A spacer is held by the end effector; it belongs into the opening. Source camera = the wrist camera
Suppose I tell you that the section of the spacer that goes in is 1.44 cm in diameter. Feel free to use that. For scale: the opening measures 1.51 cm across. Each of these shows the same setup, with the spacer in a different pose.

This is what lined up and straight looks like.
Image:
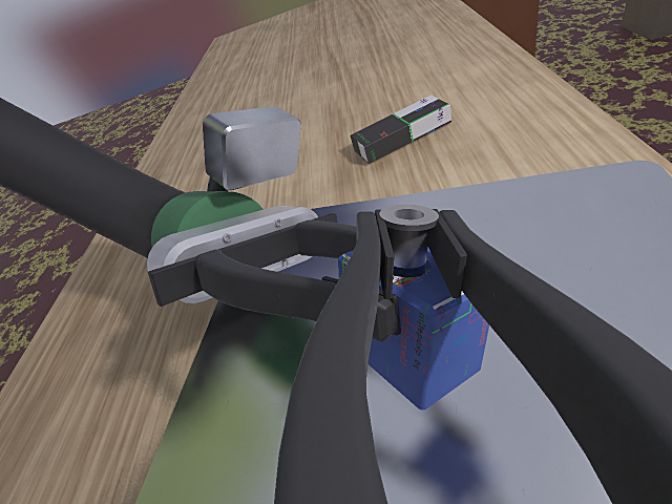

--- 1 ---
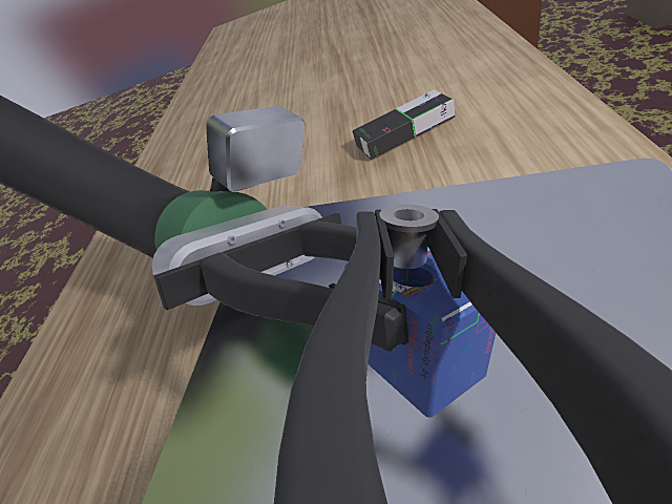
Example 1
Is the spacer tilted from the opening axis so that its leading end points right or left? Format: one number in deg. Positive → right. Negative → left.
0
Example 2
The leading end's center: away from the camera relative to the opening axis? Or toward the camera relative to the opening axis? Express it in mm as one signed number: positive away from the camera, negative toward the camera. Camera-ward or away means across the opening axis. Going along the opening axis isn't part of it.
0.9
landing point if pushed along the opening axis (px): (404, 271)
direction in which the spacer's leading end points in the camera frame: [0.03, 0.88, 0.47]

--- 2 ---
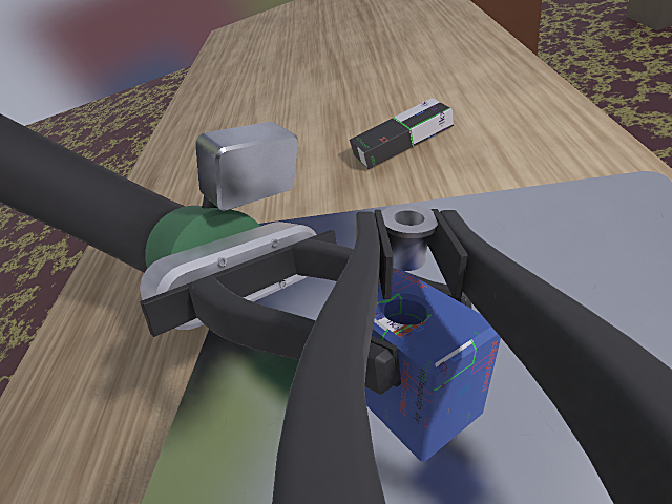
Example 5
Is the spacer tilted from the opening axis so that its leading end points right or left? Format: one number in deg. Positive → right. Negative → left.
-1
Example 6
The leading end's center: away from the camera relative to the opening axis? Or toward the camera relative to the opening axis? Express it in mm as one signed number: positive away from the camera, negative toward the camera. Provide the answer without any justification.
13.3
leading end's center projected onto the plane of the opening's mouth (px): (403, 286)
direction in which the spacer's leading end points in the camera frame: [0.03, 0.82, 0.57]

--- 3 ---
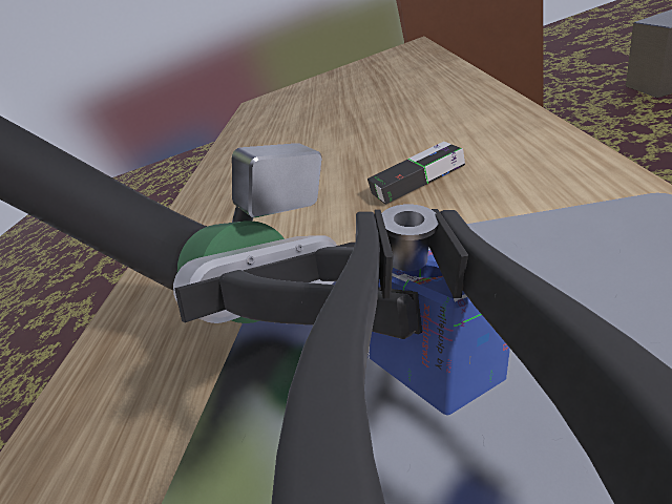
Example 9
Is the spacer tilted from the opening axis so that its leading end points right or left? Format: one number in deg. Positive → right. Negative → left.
-2
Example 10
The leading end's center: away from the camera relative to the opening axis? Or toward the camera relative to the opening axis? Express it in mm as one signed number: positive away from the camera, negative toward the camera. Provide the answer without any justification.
-2.5
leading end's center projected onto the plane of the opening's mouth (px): (406, 270)
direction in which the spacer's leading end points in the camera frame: [0.08, 0.80, 0.59]

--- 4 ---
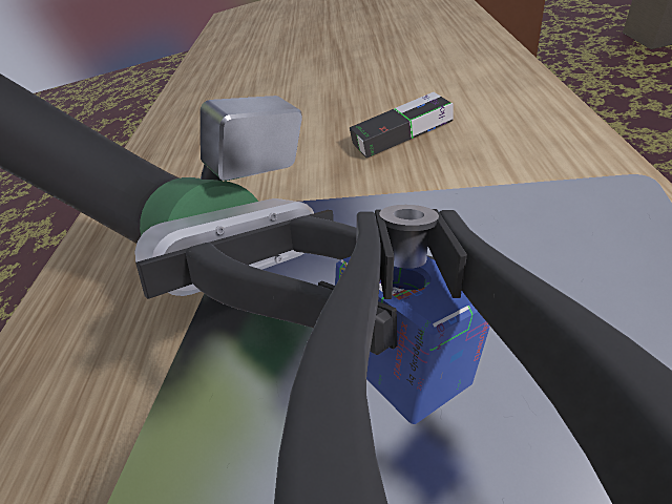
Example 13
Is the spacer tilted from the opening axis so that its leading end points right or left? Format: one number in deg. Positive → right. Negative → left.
4
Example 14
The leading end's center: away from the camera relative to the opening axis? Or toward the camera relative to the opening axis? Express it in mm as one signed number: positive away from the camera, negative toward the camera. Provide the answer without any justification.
4.6
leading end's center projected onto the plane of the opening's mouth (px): (404, 268)
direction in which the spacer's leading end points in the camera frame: [0.02, 0.89, 0.45]

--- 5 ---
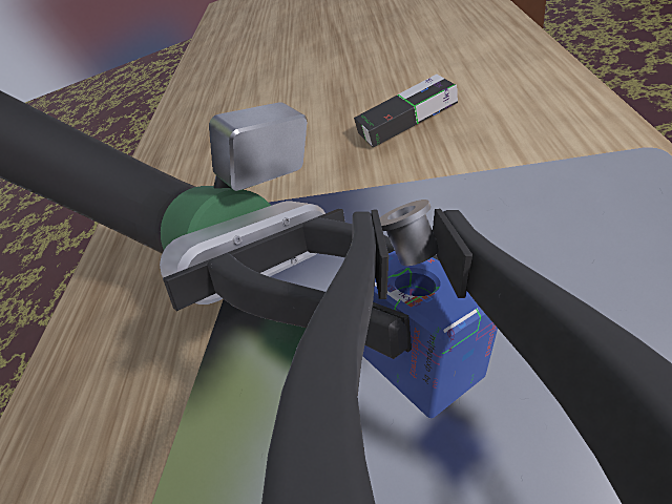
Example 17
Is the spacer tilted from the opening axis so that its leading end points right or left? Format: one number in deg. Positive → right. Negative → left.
26
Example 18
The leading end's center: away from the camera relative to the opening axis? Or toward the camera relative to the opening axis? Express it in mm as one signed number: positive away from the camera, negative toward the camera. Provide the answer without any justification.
-1.8
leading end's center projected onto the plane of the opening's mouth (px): (416, 284)
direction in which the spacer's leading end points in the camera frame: [0.43, 0.87, 0.25]
